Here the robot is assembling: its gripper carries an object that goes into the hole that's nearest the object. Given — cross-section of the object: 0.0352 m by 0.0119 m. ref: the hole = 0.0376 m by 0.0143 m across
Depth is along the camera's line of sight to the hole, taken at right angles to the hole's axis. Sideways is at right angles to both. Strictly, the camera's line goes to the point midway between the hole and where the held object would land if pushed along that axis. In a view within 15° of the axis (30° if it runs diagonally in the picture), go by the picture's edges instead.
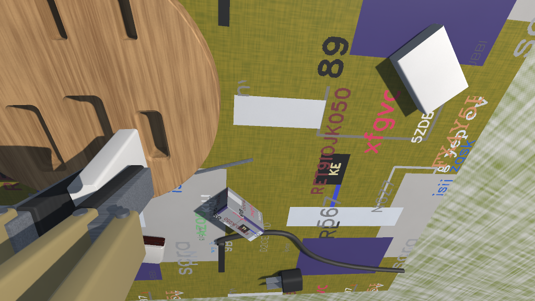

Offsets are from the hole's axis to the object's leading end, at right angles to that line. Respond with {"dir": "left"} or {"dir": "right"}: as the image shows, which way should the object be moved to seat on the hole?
{"dir": "right"}

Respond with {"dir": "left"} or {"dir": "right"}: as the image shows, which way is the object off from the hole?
{"dir": "left"}
